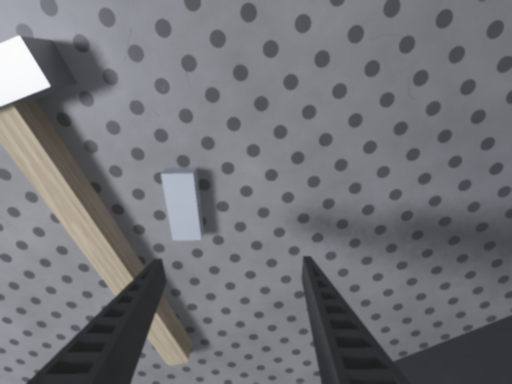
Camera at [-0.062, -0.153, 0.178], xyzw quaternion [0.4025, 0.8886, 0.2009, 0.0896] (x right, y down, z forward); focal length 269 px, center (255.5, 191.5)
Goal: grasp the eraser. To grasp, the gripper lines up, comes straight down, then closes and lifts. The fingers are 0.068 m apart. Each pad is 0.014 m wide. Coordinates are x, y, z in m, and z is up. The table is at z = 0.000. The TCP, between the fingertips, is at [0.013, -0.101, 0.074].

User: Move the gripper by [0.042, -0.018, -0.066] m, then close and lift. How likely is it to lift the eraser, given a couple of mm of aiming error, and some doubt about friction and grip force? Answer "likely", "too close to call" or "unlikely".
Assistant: likely

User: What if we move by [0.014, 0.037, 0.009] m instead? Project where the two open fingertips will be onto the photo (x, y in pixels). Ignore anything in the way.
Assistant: [204, 333] and [335, 331]

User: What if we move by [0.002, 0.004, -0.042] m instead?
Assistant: [188, 229] and [294, 227]
